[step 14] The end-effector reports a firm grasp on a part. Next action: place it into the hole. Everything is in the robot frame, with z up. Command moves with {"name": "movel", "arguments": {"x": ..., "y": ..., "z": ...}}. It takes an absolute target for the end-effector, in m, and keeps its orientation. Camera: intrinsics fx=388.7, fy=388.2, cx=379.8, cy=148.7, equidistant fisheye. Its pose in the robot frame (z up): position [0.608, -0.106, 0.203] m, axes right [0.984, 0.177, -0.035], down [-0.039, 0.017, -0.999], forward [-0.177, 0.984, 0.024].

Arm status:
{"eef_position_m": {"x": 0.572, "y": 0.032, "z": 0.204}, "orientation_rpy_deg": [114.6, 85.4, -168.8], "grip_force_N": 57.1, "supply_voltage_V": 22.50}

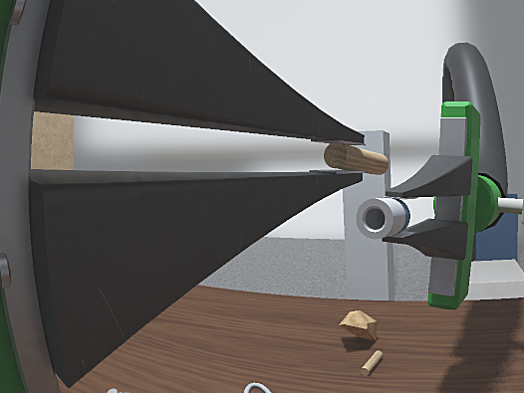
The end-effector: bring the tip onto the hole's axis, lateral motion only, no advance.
{"name": "movel", "arguments": {"x": 0.568, "y": 0.031, "z": 0.181}}

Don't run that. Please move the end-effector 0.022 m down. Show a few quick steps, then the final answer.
Now at {"x": 0.572, "y": 0.032, "z": 0.204}
Move by {"x": 0.000, "y": 0.000, "z": -0.022}
x: 0.572 + 0.000 = 0.572
y: 0.032 + 0.000 = 0.032
z: 0.204 - 0.022 = 0.182
Final answer: {"name": "movel", "arguments": {"x": 0.572, "y": 0.032, "z": 0.182}}
